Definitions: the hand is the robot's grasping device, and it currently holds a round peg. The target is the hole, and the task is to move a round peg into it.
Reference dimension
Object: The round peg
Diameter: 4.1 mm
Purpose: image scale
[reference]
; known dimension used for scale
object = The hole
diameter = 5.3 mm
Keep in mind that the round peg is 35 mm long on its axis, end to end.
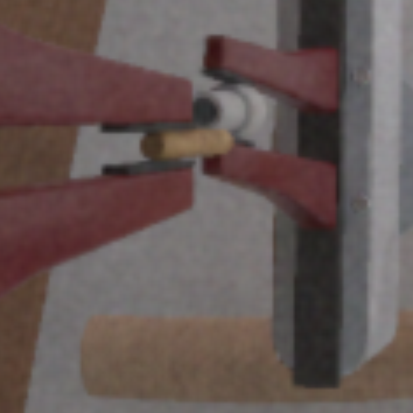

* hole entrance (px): [203, 111]
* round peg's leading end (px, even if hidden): [221, 141]
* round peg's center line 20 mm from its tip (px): [185, 144]
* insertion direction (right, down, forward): [0.26, -0.01, 0.96]
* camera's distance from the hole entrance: 19.4 cm
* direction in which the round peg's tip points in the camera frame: [0.25, 0.00, 0.97]
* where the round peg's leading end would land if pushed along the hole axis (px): [235, 140]

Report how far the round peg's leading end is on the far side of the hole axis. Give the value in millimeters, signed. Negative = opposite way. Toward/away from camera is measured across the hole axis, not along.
-5.7

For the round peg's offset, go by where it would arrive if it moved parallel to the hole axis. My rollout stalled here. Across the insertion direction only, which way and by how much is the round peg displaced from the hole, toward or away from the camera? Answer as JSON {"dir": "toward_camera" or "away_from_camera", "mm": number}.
{"dir": "toward_camera", "mm": 5.7}

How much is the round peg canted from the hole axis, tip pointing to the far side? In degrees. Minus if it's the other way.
+1
